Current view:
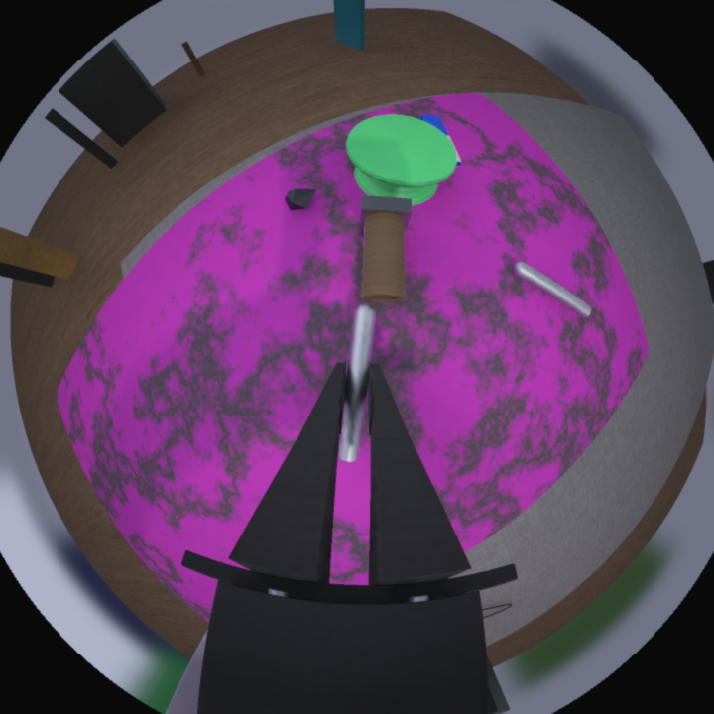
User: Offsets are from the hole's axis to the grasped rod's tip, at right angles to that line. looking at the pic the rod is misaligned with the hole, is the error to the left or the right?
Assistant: to the left
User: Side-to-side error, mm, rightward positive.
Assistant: -9.0 mm
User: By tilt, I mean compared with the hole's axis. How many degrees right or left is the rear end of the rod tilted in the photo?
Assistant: 4° left.
